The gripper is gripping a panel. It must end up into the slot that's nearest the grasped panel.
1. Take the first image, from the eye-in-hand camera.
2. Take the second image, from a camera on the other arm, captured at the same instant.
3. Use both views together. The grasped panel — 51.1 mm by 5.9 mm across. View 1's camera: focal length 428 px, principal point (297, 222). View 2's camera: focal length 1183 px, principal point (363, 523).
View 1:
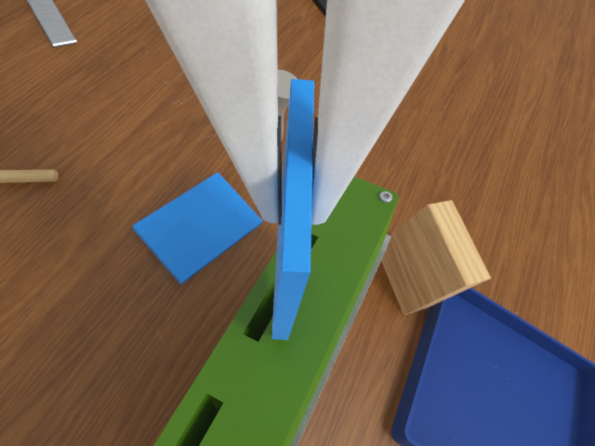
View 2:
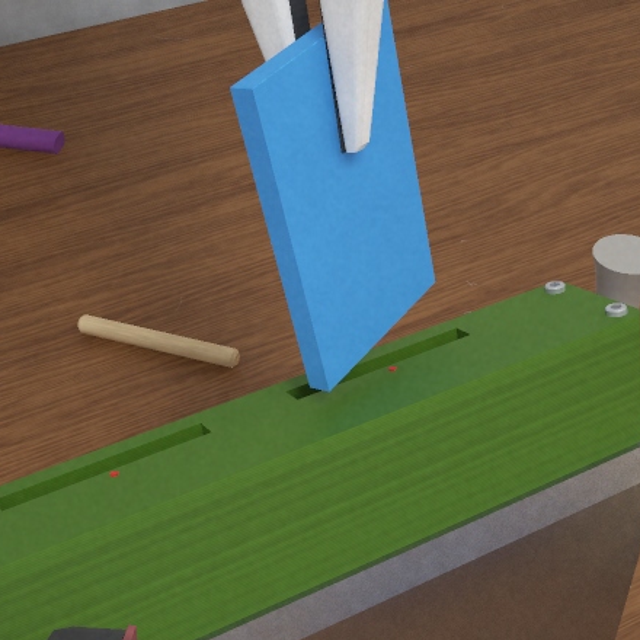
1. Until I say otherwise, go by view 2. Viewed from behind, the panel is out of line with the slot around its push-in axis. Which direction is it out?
Counterclockwise

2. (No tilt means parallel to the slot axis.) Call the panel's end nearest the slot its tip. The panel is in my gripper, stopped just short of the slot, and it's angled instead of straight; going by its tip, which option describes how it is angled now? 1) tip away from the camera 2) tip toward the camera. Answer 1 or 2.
1

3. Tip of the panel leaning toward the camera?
No

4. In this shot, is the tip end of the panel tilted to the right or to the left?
It's tilted to the right.

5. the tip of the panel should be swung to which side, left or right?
left

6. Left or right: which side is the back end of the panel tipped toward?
Left
